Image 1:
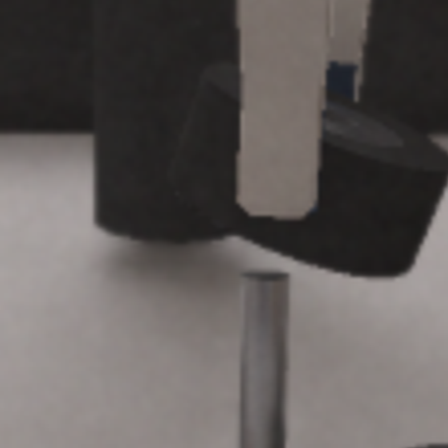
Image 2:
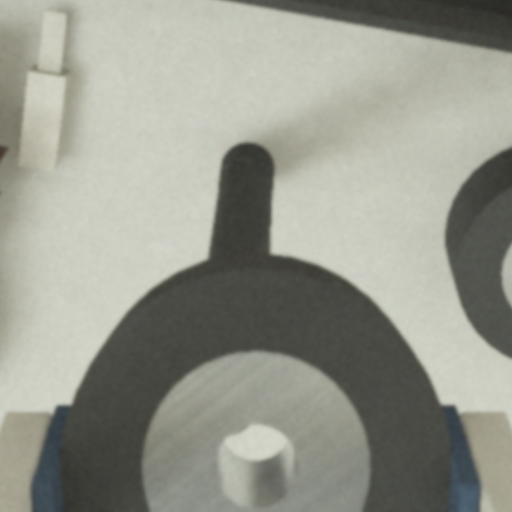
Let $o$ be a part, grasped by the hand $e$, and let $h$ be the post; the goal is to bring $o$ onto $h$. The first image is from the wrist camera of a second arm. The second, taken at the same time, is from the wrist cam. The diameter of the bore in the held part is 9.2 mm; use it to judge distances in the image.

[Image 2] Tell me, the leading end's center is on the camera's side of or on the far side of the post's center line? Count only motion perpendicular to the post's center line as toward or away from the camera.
camera's side

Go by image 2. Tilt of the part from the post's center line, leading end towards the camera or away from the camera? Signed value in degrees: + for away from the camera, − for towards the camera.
20

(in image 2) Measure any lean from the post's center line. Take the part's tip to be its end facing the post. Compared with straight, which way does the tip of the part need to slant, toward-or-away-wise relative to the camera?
Toward the camera

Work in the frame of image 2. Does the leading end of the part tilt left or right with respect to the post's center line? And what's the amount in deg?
left, 1°
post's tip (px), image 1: (266, 275)
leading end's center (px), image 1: (290, 223)
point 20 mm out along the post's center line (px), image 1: (268, 158)
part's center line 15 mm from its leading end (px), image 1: (322, 138)
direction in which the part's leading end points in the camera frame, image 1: [-0.33, 0.84, 0.43]
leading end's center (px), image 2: (255, 423)
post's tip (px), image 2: (224, 409)
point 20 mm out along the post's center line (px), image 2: (215, 503)
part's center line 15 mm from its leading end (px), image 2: (256, 456)
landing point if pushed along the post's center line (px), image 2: (257, 381)
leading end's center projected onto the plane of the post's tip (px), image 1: (288, 281)

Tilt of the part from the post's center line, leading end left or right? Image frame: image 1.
left

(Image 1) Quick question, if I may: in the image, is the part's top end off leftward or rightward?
It is off 19° rightward.
